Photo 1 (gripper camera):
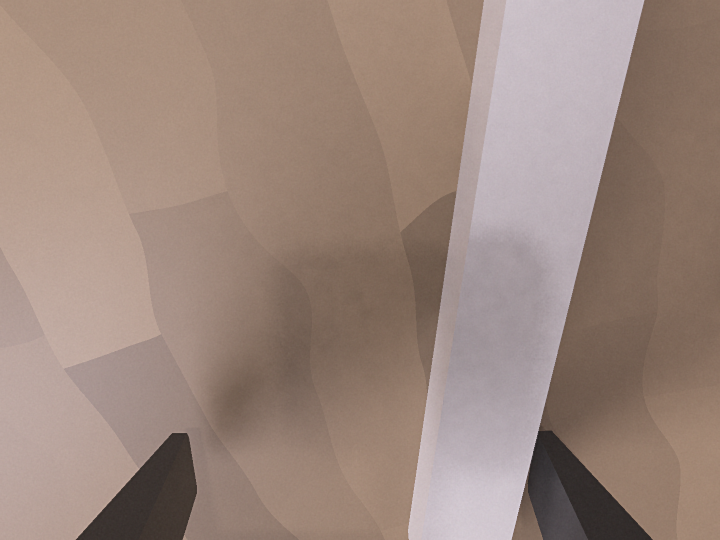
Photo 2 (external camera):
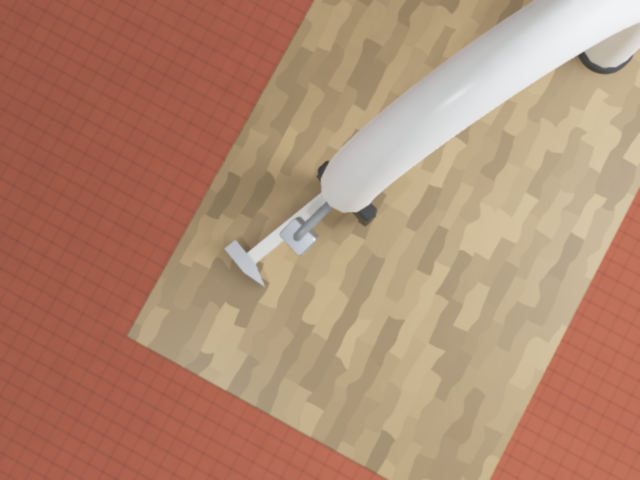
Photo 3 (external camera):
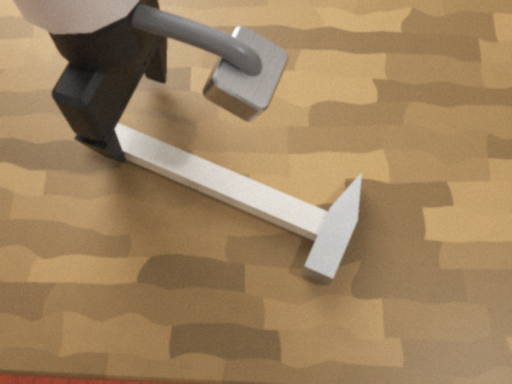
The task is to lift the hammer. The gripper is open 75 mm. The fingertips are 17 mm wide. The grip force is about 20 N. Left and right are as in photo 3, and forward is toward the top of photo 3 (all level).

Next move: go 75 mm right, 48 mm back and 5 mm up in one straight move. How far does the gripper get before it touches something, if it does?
All the way
